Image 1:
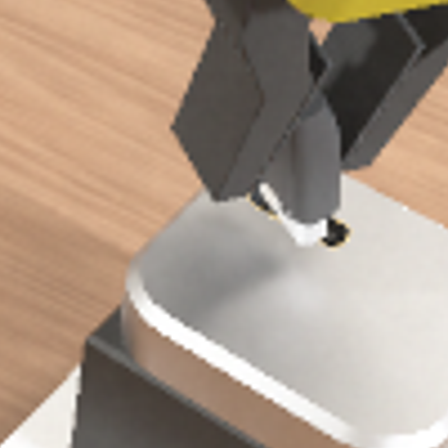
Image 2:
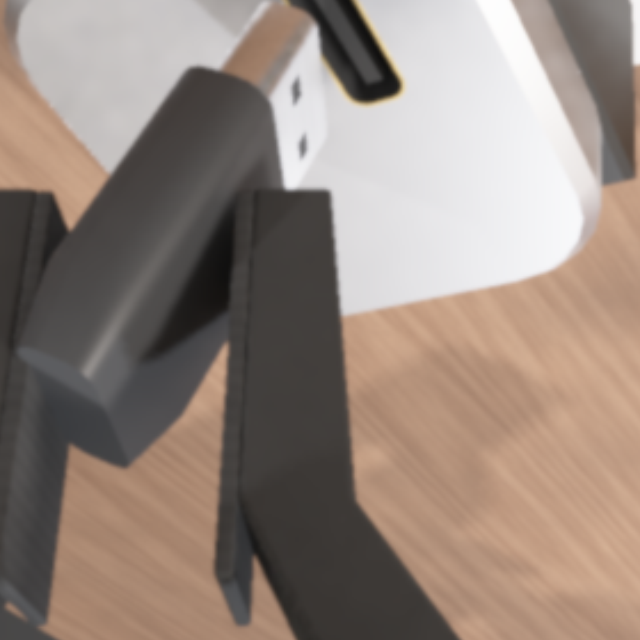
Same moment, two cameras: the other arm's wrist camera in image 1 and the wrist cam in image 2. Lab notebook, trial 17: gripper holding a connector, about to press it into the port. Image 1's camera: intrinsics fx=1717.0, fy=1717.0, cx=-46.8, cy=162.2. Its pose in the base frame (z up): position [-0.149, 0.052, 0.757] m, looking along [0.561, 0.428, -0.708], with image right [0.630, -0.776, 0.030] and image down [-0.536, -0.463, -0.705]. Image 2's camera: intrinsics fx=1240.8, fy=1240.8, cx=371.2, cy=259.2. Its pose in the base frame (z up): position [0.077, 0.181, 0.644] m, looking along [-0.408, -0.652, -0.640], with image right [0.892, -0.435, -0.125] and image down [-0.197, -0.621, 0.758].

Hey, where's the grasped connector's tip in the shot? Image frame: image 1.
(288, 202)

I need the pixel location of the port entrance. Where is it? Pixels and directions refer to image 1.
(299, 214)

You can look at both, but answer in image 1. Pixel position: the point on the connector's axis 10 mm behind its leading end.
(286, 169)

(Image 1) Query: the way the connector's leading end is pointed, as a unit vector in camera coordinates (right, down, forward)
[0.20, 0.52, 0.83]

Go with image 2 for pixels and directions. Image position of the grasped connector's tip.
(296, 72)

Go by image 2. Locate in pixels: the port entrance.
(341, 34)

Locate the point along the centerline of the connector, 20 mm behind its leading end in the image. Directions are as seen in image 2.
(183, 246)

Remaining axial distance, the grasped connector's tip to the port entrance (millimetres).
4.8 mm

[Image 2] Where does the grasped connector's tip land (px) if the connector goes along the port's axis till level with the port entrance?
(304, 36)

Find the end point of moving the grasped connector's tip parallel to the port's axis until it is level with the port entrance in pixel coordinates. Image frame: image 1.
(283, 223)

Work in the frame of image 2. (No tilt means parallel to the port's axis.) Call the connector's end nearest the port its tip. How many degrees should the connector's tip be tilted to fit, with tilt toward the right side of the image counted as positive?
-16°

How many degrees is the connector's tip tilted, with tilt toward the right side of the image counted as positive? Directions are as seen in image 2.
16°

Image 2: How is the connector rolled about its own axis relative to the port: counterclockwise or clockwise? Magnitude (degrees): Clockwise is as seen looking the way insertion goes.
Clockwise, 26°

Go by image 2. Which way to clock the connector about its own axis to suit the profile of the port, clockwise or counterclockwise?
Counterclockwise

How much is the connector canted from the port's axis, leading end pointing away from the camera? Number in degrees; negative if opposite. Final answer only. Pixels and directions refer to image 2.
-10

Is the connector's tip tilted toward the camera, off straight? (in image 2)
Yes.

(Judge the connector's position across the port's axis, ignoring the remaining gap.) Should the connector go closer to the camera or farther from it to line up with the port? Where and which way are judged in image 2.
Closer

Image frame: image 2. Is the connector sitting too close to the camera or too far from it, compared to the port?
Too far

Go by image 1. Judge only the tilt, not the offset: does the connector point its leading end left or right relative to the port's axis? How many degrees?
Right, 8°

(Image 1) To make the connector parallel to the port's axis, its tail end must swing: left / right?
Right
